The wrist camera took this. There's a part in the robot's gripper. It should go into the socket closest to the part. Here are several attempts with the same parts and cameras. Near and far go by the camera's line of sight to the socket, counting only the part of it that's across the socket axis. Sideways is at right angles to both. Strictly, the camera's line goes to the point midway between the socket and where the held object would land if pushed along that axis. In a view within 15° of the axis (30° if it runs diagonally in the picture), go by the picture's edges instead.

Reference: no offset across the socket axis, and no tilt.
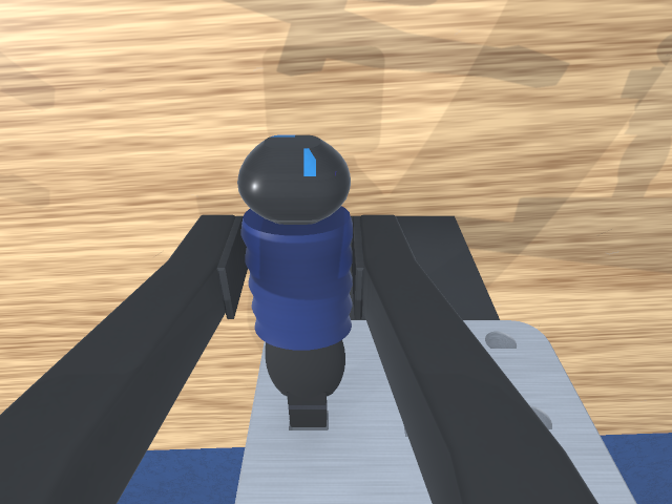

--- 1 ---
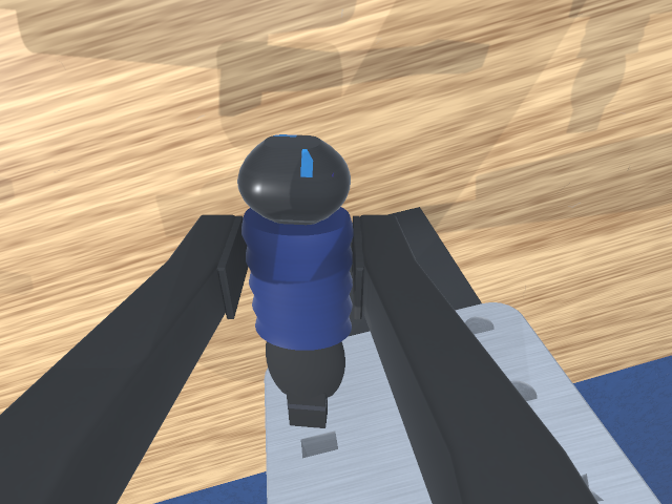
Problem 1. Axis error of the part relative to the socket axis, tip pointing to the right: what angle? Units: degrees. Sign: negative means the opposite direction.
-10
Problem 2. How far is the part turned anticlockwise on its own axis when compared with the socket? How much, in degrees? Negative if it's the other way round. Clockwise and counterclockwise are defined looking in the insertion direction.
-14
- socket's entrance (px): [319, 444]
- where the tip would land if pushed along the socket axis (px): [320, 448]
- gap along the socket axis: 16 mm

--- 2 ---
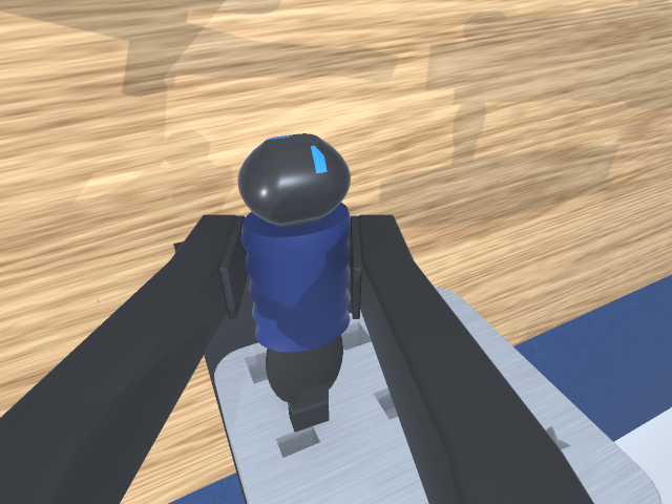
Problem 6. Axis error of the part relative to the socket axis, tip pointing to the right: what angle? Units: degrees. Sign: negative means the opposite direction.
0
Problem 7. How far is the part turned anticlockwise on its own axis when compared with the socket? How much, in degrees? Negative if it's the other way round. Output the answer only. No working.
-4
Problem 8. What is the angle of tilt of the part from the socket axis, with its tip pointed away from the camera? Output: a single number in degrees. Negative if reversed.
0
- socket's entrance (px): [298, 440]
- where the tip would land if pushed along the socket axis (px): [309, 427]
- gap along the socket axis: 4 mm

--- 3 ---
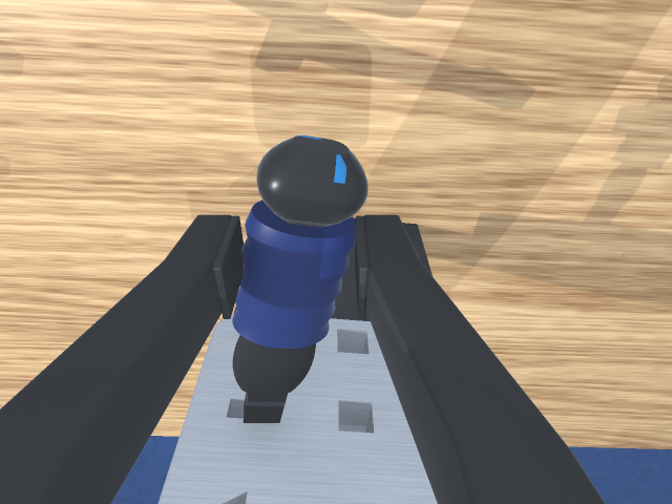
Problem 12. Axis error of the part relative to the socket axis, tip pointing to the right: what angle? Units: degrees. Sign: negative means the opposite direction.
-7
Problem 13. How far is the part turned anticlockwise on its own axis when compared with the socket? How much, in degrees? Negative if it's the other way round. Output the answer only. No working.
9
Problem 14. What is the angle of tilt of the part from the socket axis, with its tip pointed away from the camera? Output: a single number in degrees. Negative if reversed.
1
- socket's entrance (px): [247, 409]
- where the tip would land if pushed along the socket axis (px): [261, 421]
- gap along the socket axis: 3 mm

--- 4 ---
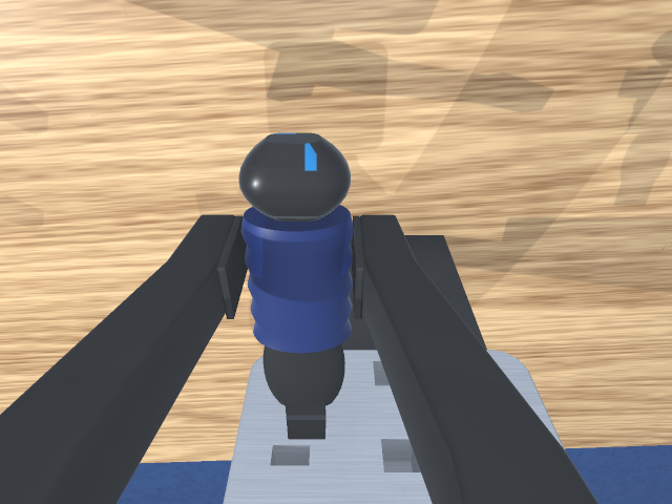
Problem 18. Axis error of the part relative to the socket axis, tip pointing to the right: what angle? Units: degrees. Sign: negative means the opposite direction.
-1
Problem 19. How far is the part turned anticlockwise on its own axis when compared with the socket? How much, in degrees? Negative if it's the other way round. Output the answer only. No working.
0
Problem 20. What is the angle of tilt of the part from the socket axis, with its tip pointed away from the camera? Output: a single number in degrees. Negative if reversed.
-3
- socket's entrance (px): [290, 455]
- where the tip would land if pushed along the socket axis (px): [308, 454]
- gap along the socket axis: 12 mm

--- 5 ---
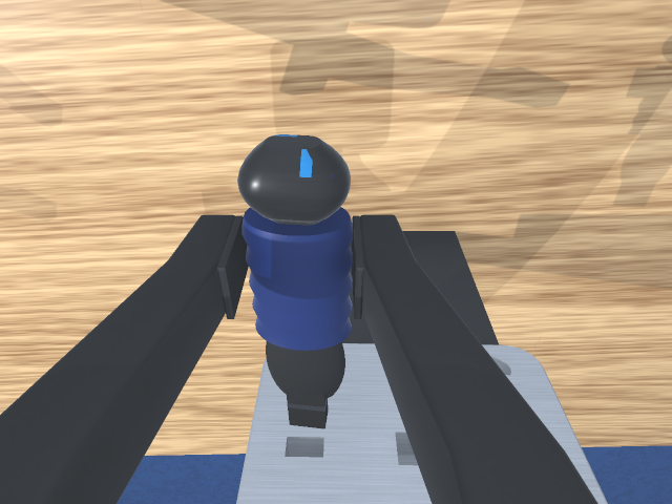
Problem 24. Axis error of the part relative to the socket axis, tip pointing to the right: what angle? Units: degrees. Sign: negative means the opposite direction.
0
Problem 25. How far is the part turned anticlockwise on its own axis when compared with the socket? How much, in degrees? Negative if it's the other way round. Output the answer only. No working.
-6
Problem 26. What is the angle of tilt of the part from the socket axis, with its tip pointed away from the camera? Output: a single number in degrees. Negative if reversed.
0
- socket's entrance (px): [304, 446]
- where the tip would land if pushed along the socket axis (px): [310, 438]
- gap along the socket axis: 10 mm

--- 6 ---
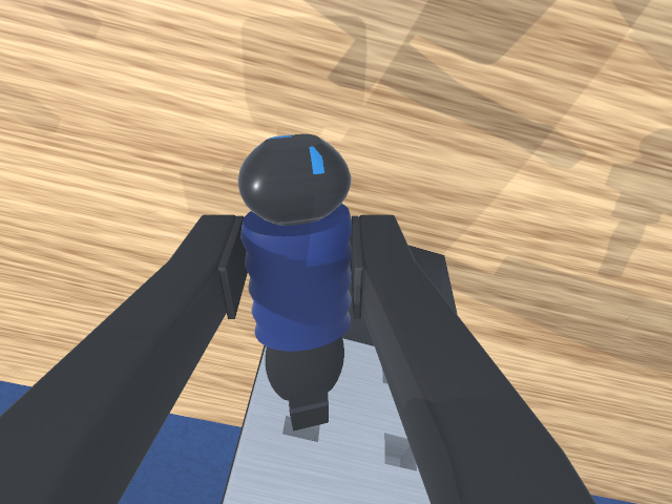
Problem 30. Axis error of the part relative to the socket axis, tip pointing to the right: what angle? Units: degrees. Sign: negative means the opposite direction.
16
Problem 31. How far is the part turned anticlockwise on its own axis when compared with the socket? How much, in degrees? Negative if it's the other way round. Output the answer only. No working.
19
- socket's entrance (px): [301, 428]
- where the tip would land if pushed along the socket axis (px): [300, 439]
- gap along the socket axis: 12 mm

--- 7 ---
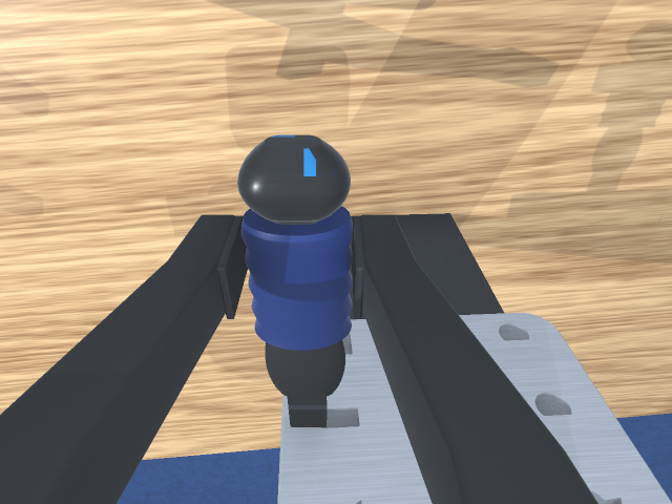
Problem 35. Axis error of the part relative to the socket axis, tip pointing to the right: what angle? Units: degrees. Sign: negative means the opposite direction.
0
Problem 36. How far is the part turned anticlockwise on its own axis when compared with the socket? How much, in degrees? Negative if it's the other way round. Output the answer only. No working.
-3
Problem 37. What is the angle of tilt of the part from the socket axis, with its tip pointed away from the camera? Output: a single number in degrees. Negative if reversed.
0
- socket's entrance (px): [339, 417]
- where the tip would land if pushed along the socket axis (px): [309, 424]
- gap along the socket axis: 3 mm
